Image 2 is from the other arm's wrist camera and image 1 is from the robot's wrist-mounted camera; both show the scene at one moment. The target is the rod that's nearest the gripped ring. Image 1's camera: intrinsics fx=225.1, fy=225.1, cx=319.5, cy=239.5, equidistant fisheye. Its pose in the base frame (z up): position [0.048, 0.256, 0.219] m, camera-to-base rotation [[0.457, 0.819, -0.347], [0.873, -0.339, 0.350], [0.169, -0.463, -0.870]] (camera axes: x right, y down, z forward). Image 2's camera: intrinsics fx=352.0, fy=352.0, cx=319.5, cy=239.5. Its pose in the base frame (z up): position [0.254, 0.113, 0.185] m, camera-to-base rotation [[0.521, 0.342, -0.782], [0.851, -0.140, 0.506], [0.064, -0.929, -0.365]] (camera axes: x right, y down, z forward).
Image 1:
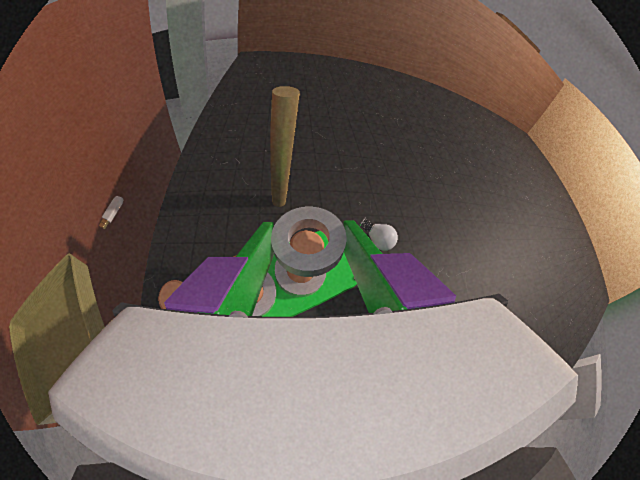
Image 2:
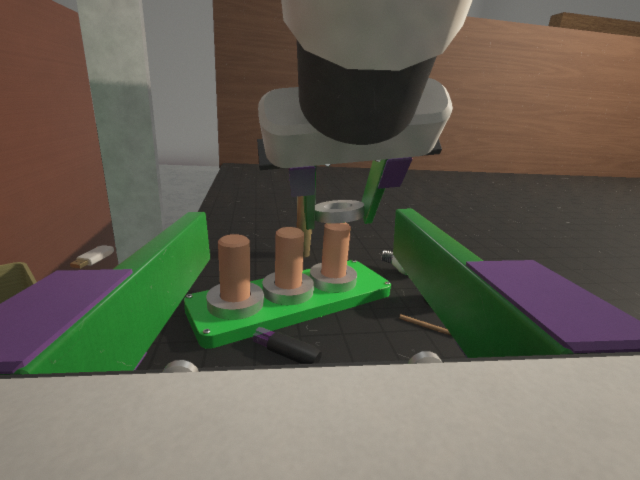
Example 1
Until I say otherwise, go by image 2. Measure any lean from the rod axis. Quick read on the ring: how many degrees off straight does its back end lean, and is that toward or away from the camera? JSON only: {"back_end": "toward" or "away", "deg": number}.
{"back_end": "away", "deg": 2.3}
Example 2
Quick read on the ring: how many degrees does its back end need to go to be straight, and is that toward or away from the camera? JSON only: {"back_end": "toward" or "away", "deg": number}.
{"back_end": "toward", "deg": 2.3}
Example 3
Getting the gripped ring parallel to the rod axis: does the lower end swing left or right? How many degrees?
left, 8.2°
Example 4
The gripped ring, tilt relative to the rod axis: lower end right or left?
right
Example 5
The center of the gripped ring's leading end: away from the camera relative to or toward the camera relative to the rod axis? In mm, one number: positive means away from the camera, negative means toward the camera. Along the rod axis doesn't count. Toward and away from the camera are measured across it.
-4.2
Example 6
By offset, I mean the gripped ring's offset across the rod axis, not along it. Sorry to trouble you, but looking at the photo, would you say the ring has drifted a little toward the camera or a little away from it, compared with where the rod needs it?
toward
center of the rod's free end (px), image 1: (307, 244)
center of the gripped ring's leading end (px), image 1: (308, 243)
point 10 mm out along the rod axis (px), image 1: (309, 238)
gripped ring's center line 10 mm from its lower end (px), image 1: (308, 236)
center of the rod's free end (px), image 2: (337, 224)
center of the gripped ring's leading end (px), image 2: (338, 216)
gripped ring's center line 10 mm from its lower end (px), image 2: (338, 206)
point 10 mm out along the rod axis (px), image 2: (338, 214)
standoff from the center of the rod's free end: 9.4 mm
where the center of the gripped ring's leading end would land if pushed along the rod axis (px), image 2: (338, 225)
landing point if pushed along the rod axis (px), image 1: (307, 249)
